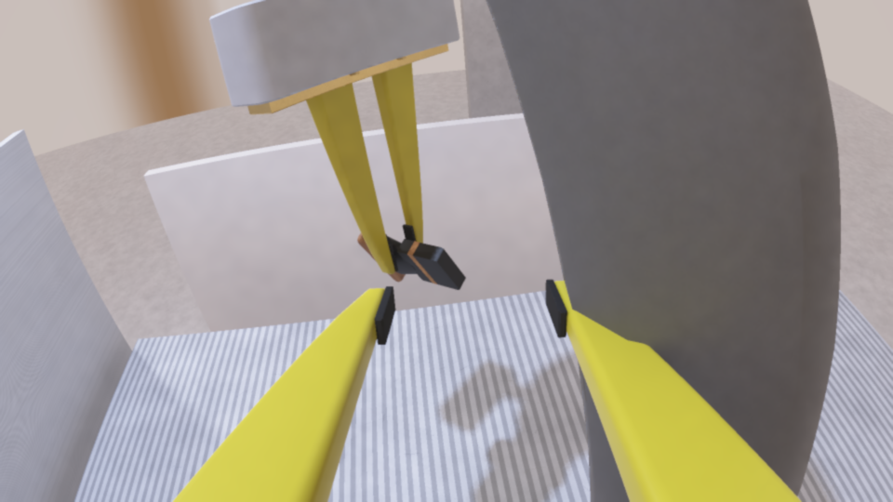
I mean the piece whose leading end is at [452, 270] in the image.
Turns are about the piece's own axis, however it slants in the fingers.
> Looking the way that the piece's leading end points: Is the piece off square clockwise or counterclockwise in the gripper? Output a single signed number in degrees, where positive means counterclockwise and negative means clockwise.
-28
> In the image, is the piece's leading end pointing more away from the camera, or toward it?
Toward
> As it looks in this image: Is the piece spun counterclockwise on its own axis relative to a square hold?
Yes
